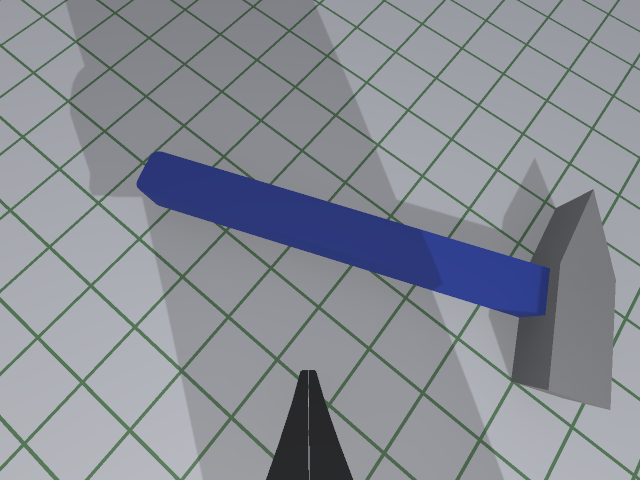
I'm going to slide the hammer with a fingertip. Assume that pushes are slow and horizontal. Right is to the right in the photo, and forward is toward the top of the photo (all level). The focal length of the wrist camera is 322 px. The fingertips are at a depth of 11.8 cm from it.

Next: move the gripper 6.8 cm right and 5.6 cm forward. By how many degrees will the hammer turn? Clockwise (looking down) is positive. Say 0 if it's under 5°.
34
